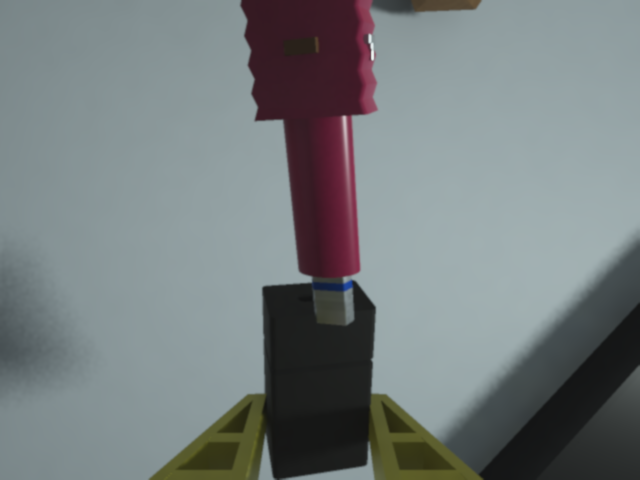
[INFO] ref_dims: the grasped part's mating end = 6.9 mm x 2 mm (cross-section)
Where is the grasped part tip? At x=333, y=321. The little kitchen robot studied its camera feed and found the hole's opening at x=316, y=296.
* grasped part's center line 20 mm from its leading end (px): x=323, y=205
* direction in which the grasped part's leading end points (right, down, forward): [0.08, 0.94, 0.33]
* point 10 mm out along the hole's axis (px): x=317, y=247
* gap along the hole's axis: 0.001 m
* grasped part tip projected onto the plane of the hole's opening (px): x=332, y=328
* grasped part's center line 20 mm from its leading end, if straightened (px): x=336, y=204

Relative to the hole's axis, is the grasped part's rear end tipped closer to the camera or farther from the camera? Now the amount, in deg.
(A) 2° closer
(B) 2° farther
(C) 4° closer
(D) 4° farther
A

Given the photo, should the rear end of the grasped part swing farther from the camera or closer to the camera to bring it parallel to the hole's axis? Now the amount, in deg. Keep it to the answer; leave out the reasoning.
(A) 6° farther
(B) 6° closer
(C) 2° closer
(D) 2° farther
D

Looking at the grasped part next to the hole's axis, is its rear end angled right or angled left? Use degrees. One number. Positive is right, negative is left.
-5

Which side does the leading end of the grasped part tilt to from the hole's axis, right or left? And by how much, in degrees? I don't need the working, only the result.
5° right

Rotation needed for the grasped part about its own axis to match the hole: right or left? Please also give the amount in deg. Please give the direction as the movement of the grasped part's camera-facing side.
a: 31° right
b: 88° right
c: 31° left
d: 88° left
a

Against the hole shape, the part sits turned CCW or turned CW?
CW

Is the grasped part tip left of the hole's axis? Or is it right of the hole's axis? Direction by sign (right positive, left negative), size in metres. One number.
0.003

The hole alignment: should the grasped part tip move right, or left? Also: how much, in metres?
0.003 m left

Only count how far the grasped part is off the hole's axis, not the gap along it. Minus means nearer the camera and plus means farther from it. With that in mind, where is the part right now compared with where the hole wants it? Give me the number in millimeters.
-13 mm

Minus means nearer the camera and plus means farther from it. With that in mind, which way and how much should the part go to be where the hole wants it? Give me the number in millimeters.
+13 mm
